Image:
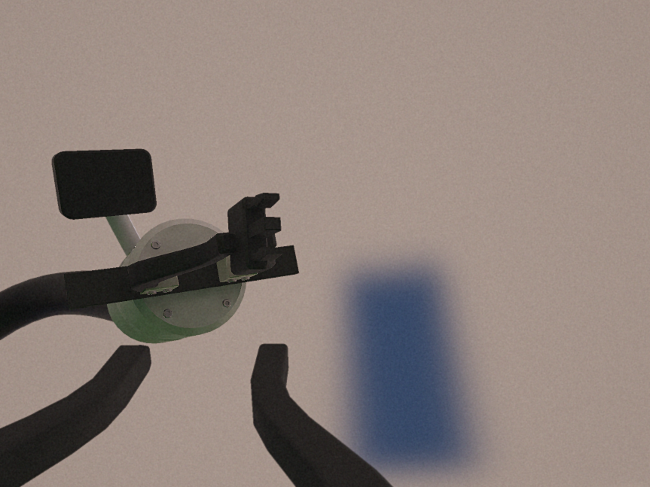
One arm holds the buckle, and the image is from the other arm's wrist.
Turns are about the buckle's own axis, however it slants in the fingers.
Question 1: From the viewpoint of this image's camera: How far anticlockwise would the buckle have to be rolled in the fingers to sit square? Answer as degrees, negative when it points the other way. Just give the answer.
+7
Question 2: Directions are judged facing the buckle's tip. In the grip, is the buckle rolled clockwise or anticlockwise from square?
Clockwise
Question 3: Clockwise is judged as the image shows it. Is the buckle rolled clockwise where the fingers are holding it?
Yes
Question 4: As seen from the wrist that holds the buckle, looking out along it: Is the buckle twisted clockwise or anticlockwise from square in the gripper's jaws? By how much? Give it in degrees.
7 degrees anticlockwise
